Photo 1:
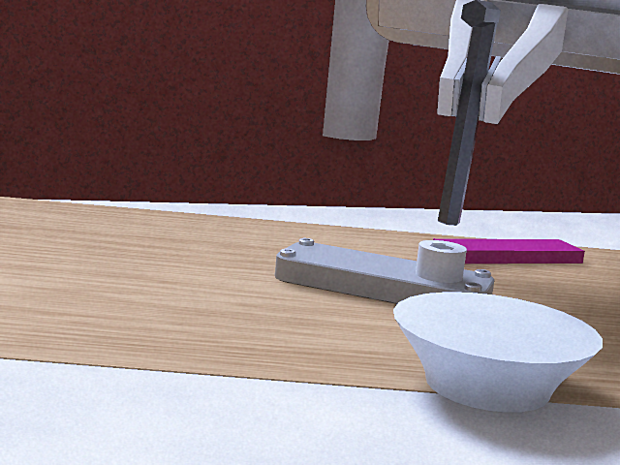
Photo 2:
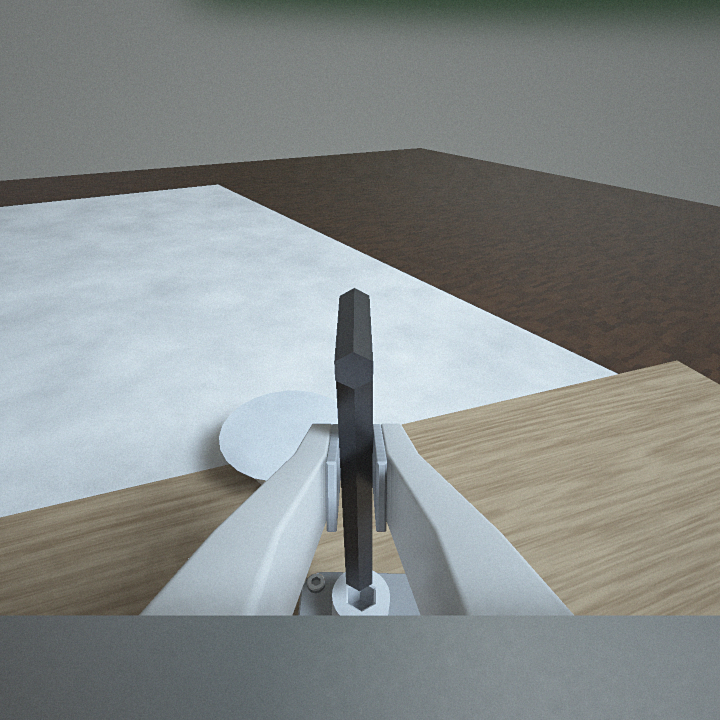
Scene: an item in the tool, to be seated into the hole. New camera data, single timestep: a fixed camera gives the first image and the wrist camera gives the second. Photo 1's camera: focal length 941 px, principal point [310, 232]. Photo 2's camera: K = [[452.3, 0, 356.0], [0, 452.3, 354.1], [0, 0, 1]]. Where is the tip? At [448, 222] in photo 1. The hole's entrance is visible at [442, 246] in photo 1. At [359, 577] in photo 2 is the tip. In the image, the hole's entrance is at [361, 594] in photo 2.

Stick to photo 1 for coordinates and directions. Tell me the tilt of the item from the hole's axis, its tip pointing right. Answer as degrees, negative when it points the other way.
-3
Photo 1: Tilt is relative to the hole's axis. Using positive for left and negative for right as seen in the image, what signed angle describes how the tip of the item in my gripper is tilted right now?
3°
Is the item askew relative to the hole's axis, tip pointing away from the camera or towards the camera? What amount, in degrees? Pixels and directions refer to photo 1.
Away, 1°
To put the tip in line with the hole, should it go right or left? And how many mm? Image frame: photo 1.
Left, 1.1 mm
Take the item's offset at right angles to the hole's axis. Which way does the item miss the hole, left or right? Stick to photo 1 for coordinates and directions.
right
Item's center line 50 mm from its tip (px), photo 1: [470, 102]
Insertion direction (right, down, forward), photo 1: [-0.09, 0.97, 0.23]
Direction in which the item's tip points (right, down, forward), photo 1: [-0.14, 0.96, 0.26]
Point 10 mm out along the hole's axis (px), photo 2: [362, 577]
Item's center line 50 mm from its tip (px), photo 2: [356, 467]
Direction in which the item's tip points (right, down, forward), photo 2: [0.02, 0.85, 0.53]
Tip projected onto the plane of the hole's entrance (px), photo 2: [358, 595]
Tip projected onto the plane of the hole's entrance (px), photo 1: [445, 246]
